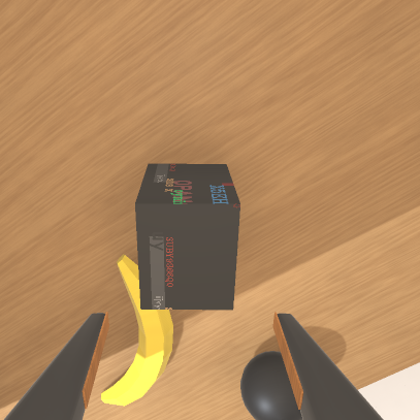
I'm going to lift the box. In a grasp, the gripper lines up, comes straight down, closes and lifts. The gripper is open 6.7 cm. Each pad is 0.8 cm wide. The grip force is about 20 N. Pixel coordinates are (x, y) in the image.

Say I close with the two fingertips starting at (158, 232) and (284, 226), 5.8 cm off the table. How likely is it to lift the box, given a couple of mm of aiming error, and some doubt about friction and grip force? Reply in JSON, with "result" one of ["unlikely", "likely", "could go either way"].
{"result": "unlikely"}
